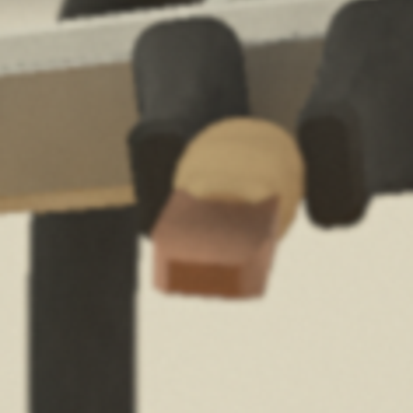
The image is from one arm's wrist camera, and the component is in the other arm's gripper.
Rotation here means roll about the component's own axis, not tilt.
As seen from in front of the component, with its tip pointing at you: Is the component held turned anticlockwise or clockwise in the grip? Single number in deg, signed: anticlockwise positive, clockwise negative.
-10
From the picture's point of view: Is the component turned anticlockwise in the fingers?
no
